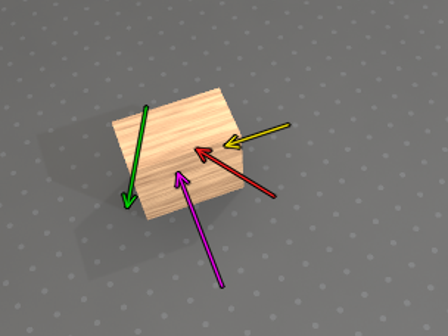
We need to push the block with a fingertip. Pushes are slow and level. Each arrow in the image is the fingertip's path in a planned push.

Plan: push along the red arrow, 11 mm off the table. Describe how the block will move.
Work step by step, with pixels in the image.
The push goes from (274, 196) to (197, 149).
In the image, it goes mostly left.
The center of mass is at (181, 156). Projected to the push's height, it's at (184, 168).
The push's line passes above the center of mass.
Pushing left, above the center of mass, turns it counterclockwise.
Answer: It slides, and turns counterclockwise by about 45° (seen from above).
